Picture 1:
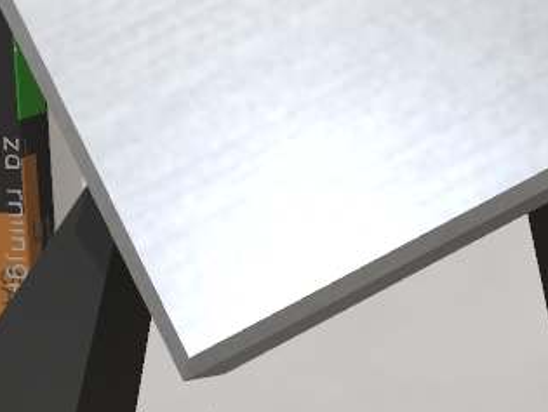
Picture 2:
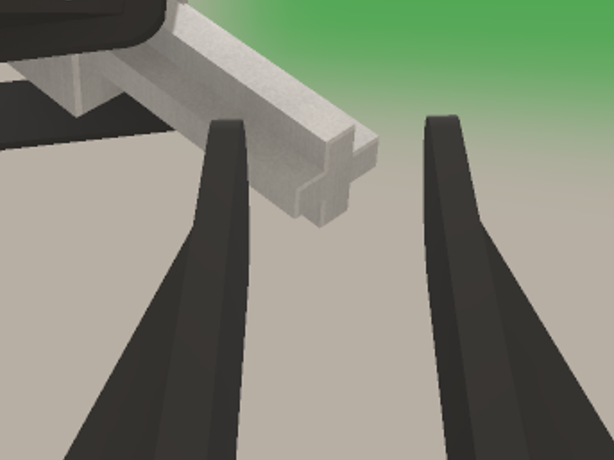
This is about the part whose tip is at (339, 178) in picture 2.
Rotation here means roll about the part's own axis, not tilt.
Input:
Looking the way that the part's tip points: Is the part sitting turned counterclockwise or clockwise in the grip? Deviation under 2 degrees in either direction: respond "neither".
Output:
counterclockwise
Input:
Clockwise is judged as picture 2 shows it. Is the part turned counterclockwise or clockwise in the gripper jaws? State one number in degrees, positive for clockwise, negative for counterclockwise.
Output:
+26.5
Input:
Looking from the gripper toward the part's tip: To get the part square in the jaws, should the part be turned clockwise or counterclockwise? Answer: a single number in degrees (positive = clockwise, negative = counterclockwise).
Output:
+26.5
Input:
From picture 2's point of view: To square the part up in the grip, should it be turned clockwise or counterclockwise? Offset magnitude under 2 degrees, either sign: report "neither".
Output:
counterclockwise
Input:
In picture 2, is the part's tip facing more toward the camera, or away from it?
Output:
toward
